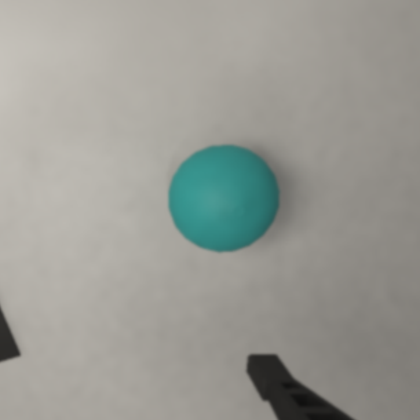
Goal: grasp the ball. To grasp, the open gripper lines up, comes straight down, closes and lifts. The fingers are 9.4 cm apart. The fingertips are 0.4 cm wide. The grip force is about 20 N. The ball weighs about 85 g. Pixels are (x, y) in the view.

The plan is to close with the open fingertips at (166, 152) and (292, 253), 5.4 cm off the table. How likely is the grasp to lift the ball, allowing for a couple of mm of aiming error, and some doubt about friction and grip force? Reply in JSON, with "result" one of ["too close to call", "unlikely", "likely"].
{"result": "unlikely"}
